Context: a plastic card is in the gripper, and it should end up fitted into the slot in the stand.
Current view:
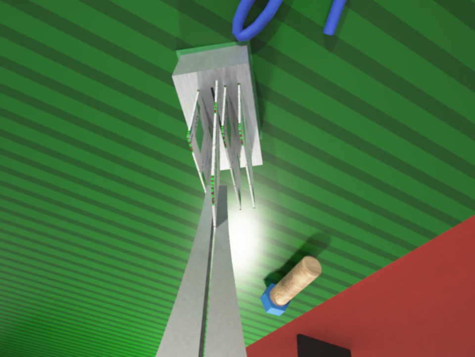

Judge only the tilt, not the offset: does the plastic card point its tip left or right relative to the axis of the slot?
Left

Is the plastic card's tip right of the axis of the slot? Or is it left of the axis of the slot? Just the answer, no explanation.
Left

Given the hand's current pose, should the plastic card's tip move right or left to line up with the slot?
Right

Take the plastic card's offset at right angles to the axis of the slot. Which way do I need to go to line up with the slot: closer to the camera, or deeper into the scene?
Deeper into the scene.

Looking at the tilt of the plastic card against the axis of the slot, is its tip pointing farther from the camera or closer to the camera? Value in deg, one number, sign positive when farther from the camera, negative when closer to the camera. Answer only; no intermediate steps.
-0.5

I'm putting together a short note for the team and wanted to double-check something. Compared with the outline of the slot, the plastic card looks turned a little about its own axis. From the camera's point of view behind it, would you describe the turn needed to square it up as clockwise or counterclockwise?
Counterclockwise

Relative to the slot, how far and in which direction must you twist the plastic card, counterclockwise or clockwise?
Twist it 10.0° counterclockwise.

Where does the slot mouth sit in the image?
(220, 126)

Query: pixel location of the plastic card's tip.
(218, 122)

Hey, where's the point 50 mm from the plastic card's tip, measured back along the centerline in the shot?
(216, 176)

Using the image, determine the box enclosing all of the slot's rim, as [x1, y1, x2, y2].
[210, 88, 229, 158]

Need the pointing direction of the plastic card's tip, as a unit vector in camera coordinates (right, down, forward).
[-0.04, -0.66, 0.75]

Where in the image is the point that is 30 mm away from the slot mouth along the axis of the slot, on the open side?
(218, 153)

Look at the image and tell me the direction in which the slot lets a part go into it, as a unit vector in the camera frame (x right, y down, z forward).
[0.00, -0.65, 0.76]

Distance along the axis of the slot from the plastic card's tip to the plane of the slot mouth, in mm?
9.1 mm

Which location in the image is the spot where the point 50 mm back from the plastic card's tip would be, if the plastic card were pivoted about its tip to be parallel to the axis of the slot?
(213, 175)

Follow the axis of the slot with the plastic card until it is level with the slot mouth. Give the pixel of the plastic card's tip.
(218, 115)
